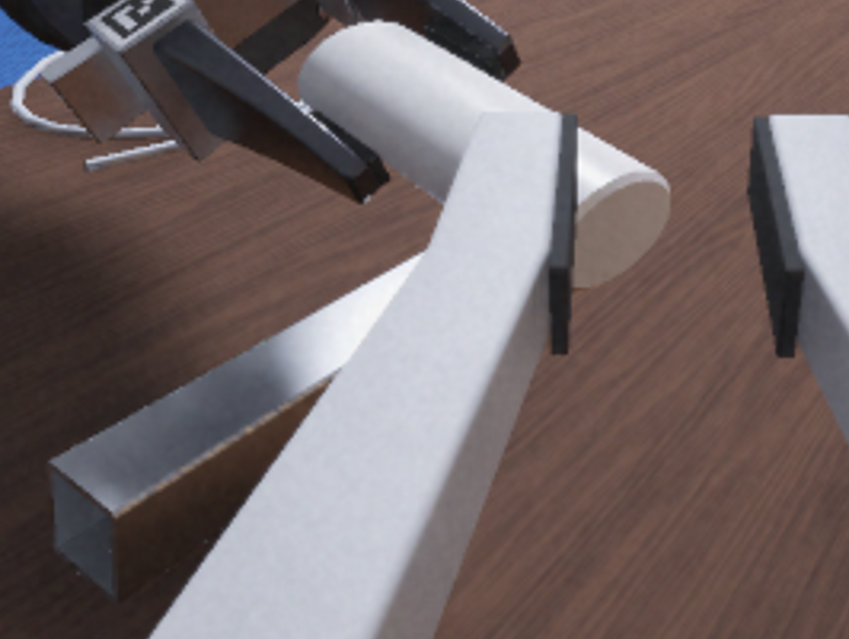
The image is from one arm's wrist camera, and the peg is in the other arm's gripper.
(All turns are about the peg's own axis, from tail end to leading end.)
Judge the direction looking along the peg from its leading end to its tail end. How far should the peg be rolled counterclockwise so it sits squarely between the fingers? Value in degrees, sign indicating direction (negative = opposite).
29.9
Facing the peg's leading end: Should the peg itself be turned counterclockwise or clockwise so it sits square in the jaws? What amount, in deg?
counterclockwise, 29.9°
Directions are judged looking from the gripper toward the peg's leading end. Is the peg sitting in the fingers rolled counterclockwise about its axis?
yes
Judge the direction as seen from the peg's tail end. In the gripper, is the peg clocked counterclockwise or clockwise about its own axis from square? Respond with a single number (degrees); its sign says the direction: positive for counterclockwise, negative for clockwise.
29.9
